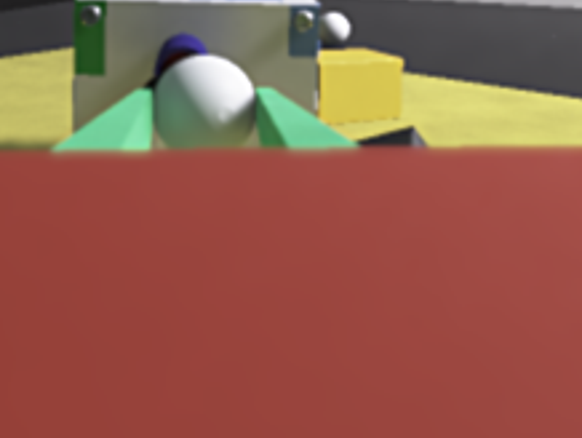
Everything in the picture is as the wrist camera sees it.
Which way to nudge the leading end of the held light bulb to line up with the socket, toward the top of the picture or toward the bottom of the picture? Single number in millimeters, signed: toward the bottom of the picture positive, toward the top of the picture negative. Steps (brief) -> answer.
Leading end at (162, 97), socket at (181, 73)
Gap along the axis ≈ 32.4 mm
Pushed straight in, it lands at (167, 72)
Its miss has a component of 1.1 px toward the top of the picture
Scale that way ≈ 3.4 px/mm
Offset = 1.1 / 3.4 = 0.3 mm
Answer: 0.3
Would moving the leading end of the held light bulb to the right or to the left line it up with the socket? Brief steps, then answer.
Leading end at (162, 97), socket at (181, 73)
Gap along the axis ≈ 32.4 mm
Pushed straight in, it lands at (167, 72)
Its miss has a component of 13.6 px to the left
Scale that way ≈ 3.41 px/mm
Offset = 13.6 / 3.41 = 4.0 mm
Answer: Right
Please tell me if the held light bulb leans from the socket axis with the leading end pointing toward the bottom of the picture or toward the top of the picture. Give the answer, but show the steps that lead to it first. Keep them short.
Leading end at (162, 97)
30 mm back along its center line: (211, 111)
If it were straight, that would be at (155, 129)
The difference has a component of 15.5 px toward the top of the picture
At about 4.67 px/mm, that's 15.5 / 4.67 = 3.3 mm
Its back end leans asin(3.3 / 30) = 6° that way, so its leading end points toward the bottom of the picture
Answer: Down
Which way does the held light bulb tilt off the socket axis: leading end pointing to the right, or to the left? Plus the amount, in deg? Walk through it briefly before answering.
Leading end at (162, 97)
30 mm back along its center line: (211, 111)
If it were straight, that would be at (155, 129)
The difference has a component of 56.2 px to the right
At about 4.7 px/mm, that's 56.2 / 4.7 = 12.0 mm
Its back end leans asin(12.0 / 30) = 24° that way, so its leading end points to the left
Answer: 24° left
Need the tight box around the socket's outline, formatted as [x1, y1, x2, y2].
[159, 52, 202, 95]
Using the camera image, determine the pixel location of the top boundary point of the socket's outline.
(181, 52)
